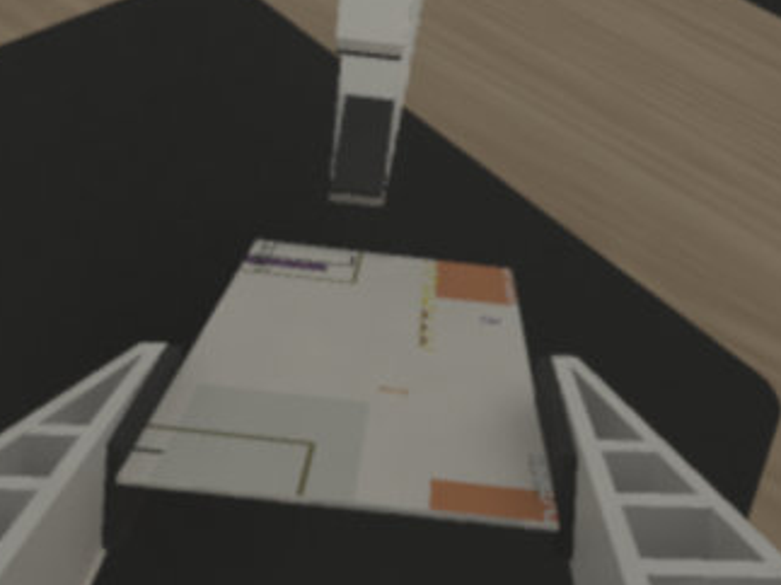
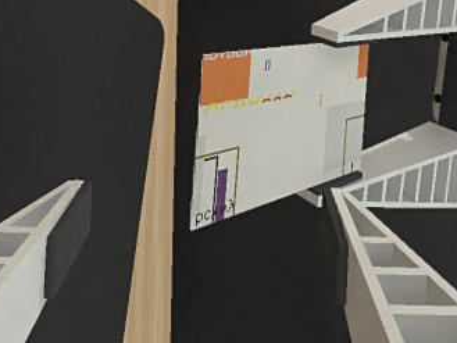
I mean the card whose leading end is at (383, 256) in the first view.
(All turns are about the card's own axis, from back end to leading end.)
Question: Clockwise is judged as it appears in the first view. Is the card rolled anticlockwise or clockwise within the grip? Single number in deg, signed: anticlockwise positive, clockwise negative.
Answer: -4

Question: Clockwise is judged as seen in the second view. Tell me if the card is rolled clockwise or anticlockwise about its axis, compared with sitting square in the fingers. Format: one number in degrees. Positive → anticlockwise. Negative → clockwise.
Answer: 4

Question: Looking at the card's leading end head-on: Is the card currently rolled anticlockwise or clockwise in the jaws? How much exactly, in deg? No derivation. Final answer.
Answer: Anticlockwise, 4 deg

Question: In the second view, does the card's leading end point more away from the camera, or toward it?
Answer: Toward
